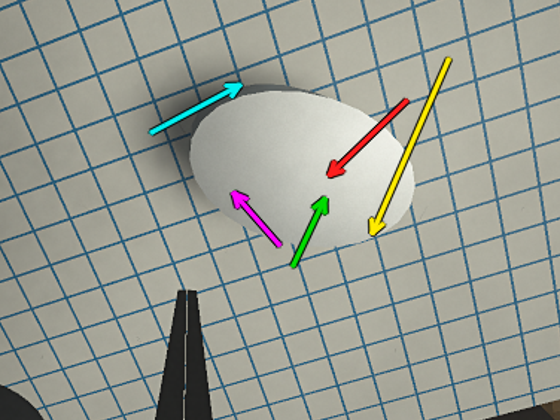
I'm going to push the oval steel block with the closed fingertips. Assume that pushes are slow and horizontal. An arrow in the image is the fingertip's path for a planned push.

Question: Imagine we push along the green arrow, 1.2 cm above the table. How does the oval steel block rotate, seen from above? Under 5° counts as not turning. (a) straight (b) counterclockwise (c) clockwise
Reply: b
